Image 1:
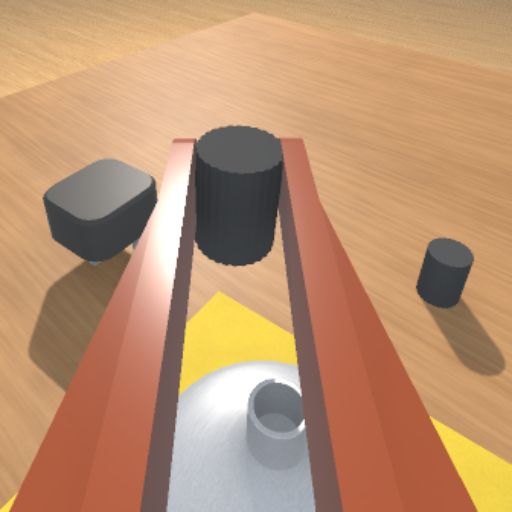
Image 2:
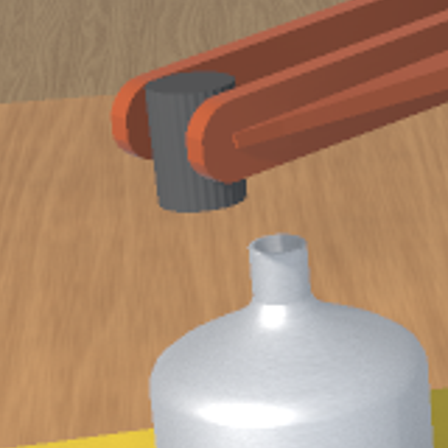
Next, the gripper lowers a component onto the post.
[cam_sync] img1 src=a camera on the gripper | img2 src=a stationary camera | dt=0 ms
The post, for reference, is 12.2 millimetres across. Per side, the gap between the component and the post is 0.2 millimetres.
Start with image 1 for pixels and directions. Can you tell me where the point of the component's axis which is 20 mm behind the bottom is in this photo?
(239, 162)

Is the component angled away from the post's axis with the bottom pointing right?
no

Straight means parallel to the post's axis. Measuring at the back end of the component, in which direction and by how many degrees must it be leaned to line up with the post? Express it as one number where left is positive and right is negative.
+2°

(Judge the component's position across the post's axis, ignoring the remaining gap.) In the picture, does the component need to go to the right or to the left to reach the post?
It needs to go to the right.

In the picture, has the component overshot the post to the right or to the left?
It has overshot to the left.

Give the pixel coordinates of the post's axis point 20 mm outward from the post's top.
(286, 339)

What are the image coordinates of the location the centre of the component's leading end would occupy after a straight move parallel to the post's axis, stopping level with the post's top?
(233, 298)

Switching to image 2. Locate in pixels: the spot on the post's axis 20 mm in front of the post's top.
(269, 153)

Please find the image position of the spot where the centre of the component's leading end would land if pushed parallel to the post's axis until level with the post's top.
(212, 292)

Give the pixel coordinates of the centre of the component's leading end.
(202, 199)

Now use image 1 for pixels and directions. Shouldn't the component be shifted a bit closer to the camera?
Yes

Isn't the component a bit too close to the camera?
No

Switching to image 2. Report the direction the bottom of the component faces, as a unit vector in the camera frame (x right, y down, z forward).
[0.05, 0.94, 0.35]

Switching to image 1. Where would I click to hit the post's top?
(279, 406)

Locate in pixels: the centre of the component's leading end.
(234, 237)

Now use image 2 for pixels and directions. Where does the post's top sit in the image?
(277, 243)

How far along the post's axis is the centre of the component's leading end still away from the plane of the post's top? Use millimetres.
19.6 mm
